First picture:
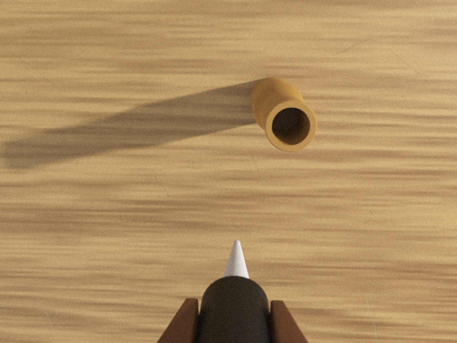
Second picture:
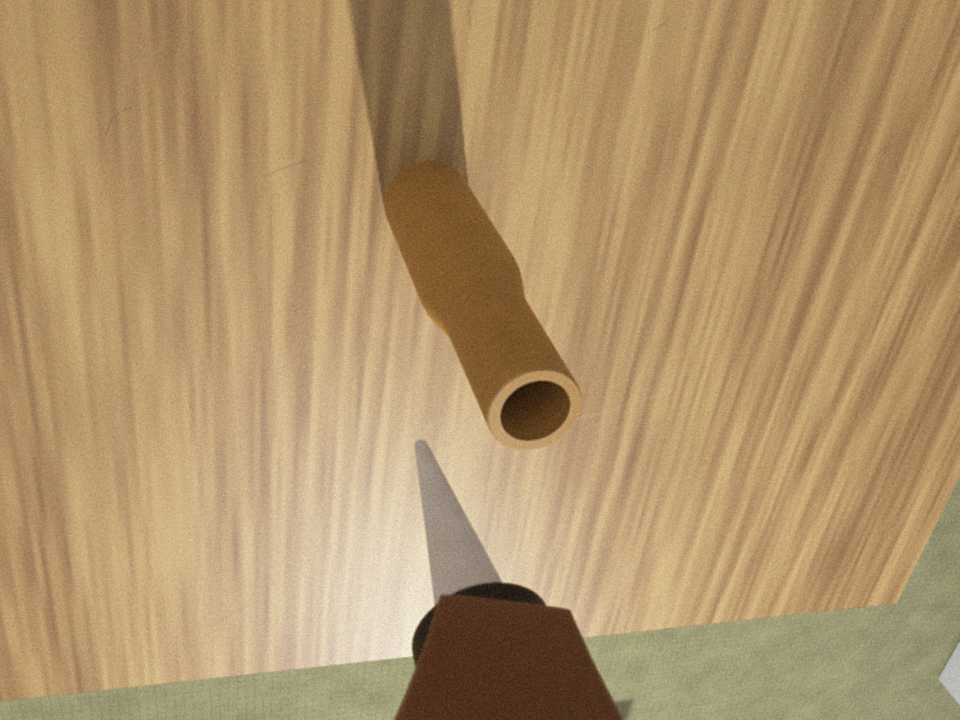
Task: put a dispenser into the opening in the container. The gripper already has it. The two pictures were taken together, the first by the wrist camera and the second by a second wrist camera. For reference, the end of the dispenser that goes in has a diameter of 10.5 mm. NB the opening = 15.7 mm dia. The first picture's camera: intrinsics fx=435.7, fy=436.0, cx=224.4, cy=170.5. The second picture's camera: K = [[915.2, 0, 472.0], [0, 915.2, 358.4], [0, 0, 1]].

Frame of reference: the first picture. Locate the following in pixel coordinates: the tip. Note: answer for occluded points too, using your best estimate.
(236, 242)

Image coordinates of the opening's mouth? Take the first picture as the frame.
(290, 126)

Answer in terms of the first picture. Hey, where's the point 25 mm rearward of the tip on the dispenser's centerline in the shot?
(235, 278)

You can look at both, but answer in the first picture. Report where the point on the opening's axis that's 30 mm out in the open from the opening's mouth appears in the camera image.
(300, 140)

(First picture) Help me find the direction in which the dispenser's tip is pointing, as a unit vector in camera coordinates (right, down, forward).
[0.04, -0.26, 0.96]

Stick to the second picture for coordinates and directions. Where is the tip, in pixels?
(420, 444)

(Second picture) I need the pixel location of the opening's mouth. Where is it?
(535, 411)

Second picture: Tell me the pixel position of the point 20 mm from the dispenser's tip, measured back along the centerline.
(448, 529)

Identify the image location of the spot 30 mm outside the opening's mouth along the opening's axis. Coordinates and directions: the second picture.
(582, 502)

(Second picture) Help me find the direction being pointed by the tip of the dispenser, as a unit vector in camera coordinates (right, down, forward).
[-0.24, -0.52, 0.82]

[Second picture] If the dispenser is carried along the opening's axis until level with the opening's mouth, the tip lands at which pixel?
(382, 326)

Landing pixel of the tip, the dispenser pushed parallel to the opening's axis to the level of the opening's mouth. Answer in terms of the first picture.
(237, 205)

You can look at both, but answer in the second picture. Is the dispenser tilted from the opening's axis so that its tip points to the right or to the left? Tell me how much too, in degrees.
0°

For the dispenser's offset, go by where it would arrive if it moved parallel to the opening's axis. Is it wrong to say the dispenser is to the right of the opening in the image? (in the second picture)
Yes

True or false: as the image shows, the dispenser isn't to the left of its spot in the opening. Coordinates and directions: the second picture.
False

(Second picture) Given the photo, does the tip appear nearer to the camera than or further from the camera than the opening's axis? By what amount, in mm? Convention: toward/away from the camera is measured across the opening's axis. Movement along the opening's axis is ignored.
34 mm nearer

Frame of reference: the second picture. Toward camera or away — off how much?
34 mm toward the camera.

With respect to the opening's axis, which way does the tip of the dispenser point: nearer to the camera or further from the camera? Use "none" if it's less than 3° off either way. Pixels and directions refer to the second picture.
none

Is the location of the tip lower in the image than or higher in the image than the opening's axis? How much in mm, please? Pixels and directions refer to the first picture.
34 mm lower

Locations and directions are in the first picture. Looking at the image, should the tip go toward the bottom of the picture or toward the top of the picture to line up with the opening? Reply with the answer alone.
Up
